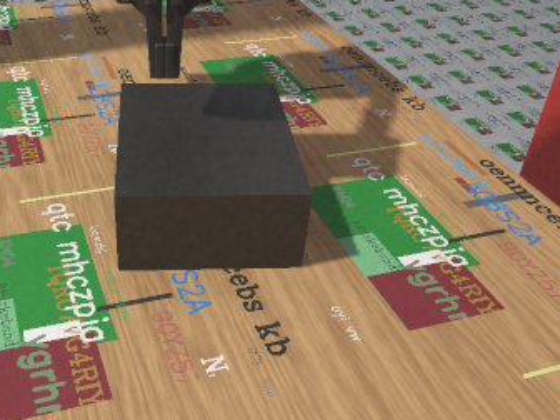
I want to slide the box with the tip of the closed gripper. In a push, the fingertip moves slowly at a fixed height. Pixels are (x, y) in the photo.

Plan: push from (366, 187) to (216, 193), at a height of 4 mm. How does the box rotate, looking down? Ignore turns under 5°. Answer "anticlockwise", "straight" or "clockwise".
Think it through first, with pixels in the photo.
In the photo, it goes mostly left.
The center of mass is at (204, 167). Projected to the push's height, it's at (203, 193).
The push's line passes through the center of mass.
Pushing left, through the center of mass, slides it with almost no turn.
Answer: straight
